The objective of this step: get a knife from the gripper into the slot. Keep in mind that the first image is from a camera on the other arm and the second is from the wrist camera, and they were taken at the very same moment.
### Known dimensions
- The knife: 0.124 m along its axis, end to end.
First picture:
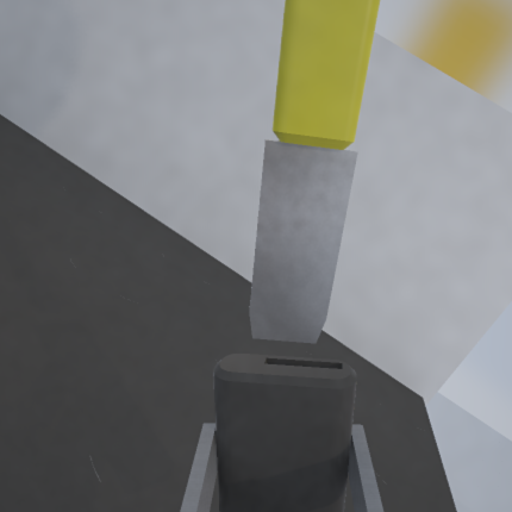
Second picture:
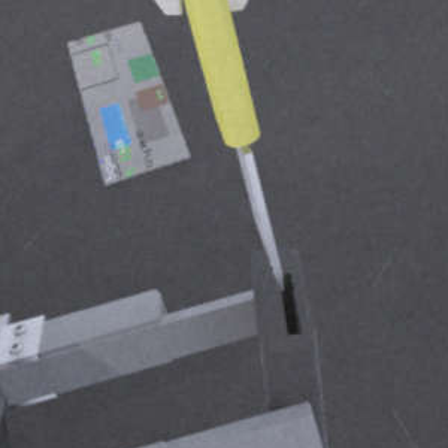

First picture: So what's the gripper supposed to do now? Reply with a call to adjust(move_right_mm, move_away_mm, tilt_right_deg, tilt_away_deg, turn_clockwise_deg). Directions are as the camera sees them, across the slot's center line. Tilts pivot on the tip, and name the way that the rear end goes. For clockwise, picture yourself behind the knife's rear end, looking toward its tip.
adjust(5.8, 2.8, -6, 6, 9)
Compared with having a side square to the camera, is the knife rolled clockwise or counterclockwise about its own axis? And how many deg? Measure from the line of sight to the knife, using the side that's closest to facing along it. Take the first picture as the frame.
Counterclockwise, 7°
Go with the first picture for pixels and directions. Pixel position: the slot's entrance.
(303, 363)
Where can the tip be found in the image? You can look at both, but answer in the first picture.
(284, 340)
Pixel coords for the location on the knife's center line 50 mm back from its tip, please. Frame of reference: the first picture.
(311, 147)
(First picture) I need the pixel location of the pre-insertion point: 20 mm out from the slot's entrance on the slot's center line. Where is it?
(306, 298)
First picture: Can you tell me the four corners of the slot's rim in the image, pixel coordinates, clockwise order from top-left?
(266, 357), (342, 363), (342, 369), (264, 363)
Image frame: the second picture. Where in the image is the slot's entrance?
(289, 302)
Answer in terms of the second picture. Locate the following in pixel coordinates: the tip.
(273, 266)
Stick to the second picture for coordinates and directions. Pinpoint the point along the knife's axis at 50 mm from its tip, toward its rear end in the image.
(238, 131)
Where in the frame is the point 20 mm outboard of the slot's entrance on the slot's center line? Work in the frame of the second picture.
(282, 246)
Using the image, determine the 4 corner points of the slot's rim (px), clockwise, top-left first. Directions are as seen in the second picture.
(278, 274), (291, 273), (302, 333), (287, 335)
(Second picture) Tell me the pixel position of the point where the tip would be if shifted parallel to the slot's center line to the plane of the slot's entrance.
(276, 289)
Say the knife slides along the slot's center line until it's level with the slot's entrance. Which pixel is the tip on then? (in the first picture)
(283, 367)
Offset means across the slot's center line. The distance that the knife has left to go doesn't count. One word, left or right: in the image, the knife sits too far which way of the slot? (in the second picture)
left
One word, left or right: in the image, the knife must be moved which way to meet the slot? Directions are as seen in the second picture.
right
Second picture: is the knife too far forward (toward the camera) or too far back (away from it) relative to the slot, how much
too far back, 5.5 mm
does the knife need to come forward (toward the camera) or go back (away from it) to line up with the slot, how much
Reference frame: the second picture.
forward, 5.5 mm
